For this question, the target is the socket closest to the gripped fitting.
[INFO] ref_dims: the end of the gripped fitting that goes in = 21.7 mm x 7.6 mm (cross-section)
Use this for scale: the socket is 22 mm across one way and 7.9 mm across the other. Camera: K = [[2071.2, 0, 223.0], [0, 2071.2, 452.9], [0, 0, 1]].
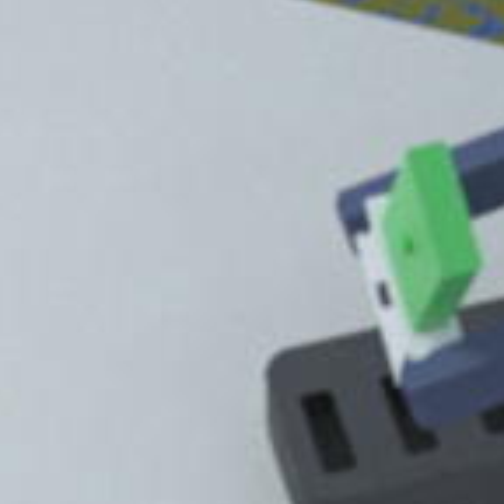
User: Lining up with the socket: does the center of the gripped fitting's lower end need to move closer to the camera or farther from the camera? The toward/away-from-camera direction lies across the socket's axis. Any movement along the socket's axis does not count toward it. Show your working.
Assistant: Lower end at [394, 315], socket at [408, 412]
Gap along the axis ≈ 31.7 mm
Pushed straight in, it lands at [390, 398]
Its miss has a component of 12.4 px farther from the camera
Scale that way ≈ 3.72 px/mm
Offset = 12.4 / 3.72 = 3.3 mm
=> Closer
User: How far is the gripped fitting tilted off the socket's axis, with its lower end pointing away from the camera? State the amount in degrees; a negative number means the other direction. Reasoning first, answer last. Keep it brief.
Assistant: Lower end at [394, 315]
50 mm back along its center line: [427, 245]
If it were straight, that would be at [402, 163]
The difference has a component of 69.8 px closer to the camera
At about 4.13 px/mm, that's 69.8 / 4.13 = 16.9 mm
Its back end leans asin(16.9 / 50) = 20° that way, so its lower end points farther from the camera
=> 20
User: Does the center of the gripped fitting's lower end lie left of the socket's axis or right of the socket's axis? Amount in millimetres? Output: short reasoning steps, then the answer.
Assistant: Lower end at [394, 315], socket at [408, 412]
Gap along the axis ≈ 31.7 mm
Pushed straight in, it lands at [390, 398]
Its miss has a component of 19.5 px left
Scale that way ≈ 4.47 px/mm
Offset = 19.5 / 4.47 = 4.4 mm
=> 4.4 mm left
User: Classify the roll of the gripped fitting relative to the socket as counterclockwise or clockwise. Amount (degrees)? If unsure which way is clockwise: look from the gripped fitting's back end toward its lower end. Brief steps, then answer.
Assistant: Across its lower end, its midline runs from [382, 319] to [406, 312]
Matched to the socket, that would run from [382, 318] to [406, 313]
So it's rolled about 1° counterclockwise
=> 1 degree counterclockwise
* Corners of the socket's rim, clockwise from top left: [377, 376], [411, 369], [440, 447], [406, 456]
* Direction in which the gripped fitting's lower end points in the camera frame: [-0.04, 0.20, 0.98]
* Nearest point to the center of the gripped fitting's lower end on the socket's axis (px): [414, 329]
